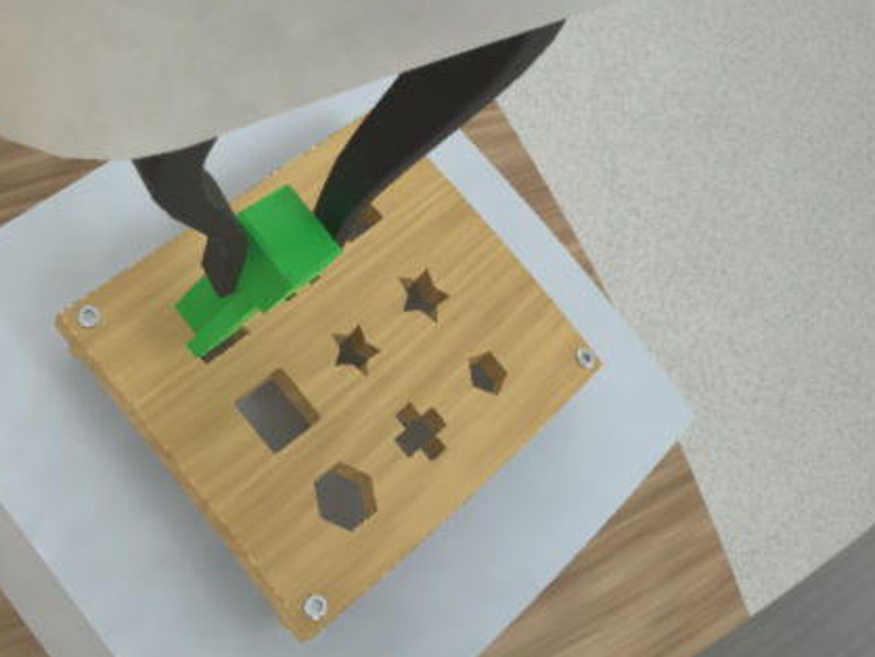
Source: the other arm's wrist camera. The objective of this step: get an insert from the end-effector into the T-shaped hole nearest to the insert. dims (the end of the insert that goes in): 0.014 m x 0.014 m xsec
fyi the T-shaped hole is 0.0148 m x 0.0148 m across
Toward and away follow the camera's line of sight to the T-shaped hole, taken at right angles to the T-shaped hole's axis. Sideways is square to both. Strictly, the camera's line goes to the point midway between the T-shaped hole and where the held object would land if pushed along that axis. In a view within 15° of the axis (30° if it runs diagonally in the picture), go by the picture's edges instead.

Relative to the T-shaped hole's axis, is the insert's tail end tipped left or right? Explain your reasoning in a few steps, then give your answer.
Bottom at [196, 325]
30 mm back along its center line: [257, 265]
If it were straight, that would be at [226, 269]
The difference has a component of 25.9 px right
At about 4.49 px/mm, that's 25.9 / 4.49 = 5.8 mm
Its tail end leans asin(5.8 / 30) = 11° that way, so its bottom points left
Answer: Right
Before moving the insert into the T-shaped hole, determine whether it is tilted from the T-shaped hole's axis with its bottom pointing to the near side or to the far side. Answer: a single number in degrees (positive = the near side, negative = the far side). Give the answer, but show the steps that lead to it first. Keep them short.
If it were straight, the insert would be seen about 28° from end-on
It's seen about 40° from end-on
Its tail end leans 40 - 28 = 12° to the far side, so its bottom points to the near side
Answer: +12
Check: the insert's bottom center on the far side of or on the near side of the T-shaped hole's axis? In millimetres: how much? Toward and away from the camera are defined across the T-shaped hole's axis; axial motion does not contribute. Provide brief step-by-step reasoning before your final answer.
Bottom at [196, 325], T-shaped hole at [209, 326]
Gap along the axis ≈ 8.2 mm
Pushed straight in, it lands at [188, 338]
Its miss has a component of 21.0 px to the near side
Scale that way ≈ 3.47 px/mm
Offset = 21.0 / 3.47 = 6.1 mm
Answer: 6.1 mm to the near side
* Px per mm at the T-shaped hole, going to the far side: 3.4
